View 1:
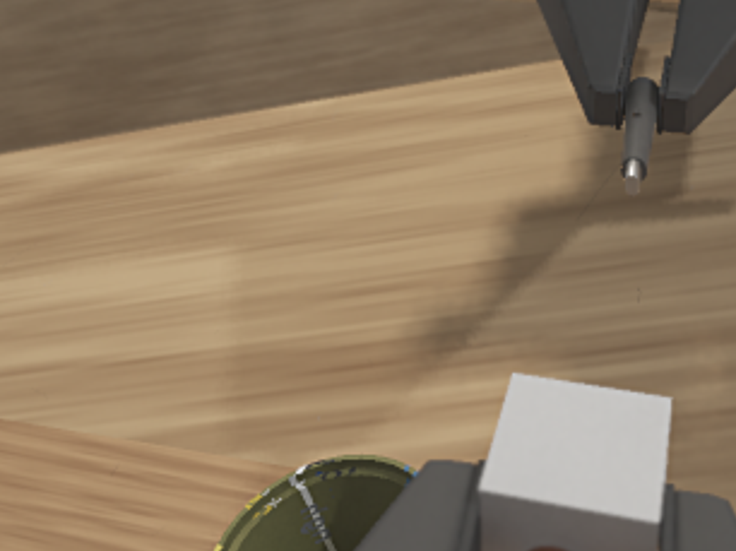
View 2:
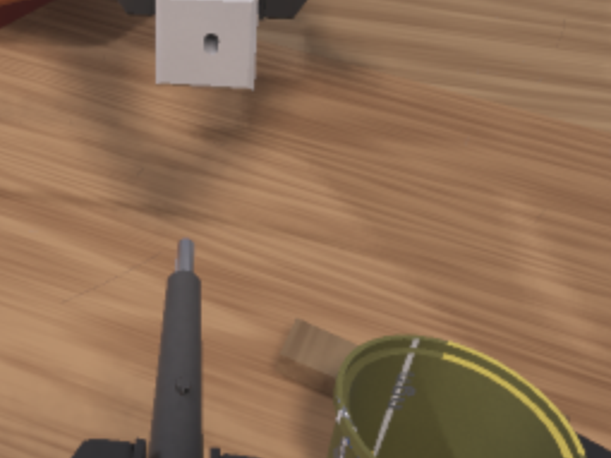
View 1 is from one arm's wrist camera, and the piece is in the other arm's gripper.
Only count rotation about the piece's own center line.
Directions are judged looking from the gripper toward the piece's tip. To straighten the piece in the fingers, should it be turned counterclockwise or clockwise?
counterclockwise
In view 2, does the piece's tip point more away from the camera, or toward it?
away
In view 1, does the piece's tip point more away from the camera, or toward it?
toward
